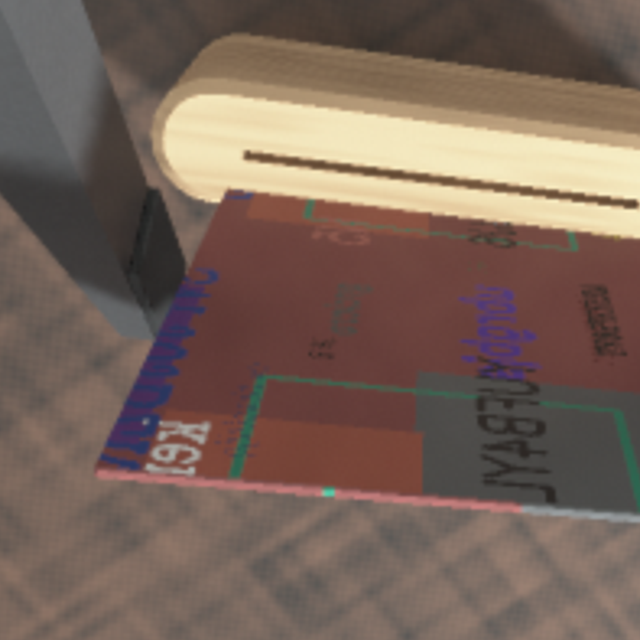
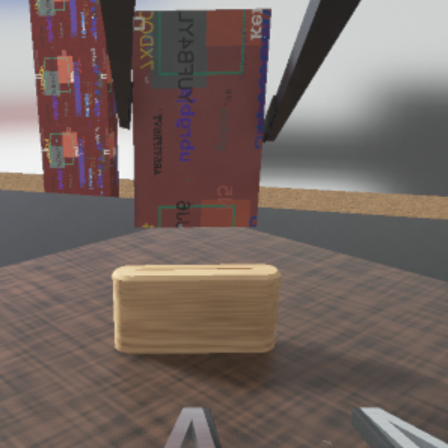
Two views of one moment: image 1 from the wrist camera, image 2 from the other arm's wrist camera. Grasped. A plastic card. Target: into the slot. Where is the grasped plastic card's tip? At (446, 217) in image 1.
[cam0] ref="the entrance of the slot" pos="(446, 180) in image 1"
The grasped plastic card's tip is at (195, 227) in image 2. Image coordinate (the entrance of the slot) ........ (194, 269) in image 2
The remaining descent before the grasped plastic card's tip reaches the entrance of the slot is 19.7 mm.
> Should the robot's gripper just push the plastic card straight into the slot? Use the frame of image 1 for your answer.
Yes. It's lined up and straight, so slide it straight in.
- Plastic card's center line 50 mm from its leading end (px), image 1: (447, 350)
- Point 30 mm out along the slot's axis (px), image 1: (447, 239)
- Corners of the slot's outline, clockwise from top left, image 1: (249, 151), (633, 199), (632, 209), (249, 161)
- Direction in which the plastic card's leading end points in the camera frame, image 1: [-0.17, -0.38, 0.91]
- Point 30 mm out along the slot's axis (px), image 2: (195, 204)
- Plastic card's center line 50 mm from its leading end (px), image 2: (198, 108)
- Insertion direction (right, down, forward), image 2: [0.02, 0.92, 0.40]
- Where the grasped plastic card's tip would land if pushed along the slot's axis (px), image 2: (194, 269)
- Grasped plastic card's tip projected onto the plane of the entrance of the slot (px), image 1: (445, 180)
